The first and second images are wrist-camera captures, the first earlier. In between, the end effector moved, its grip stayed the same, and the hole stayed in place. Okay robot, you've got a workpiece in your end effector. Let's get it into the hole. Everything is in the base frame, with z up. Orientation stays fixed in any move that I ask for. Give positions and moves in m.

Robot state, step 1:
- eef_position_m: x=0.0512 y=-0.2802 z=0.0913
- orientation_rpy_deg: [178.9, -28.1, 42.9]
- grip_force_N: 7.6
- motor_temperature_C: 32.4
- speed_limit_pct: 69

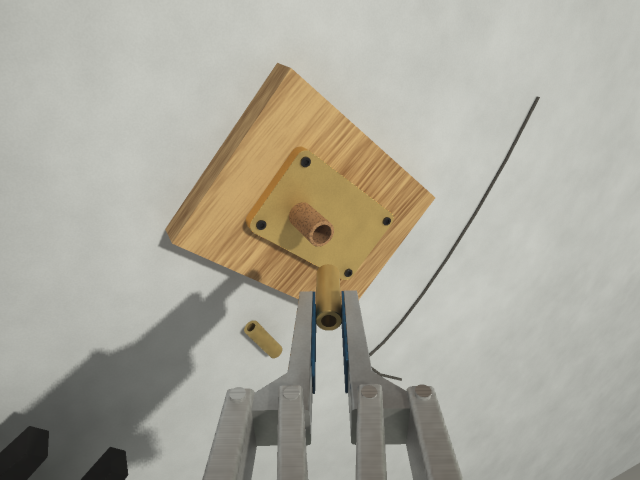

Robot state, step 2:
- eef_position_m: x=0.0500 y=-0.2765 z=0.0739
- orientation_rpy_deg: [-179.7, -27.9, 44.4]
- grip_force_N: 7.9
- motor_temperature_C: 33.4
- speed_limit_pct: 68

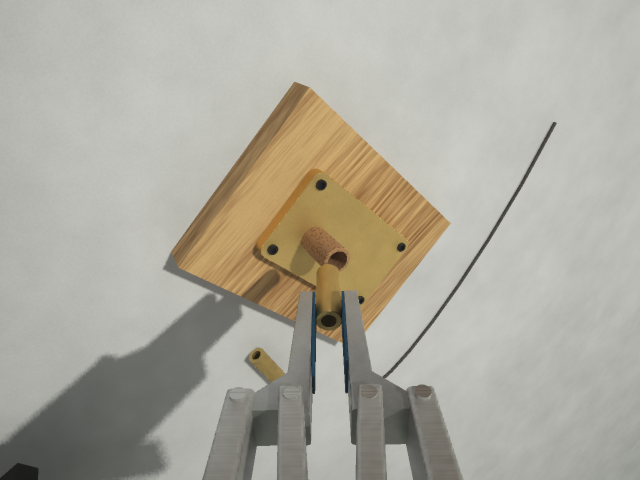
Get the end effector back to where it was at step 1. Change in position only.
x=0.0012 y=-0.0037 z=0.0174
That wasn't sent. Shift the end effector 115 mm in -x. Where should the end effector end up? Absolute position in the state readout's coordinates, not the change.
x=-0.0650 y=-0.2765 z=0.0739
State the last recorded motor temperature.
33.4 C
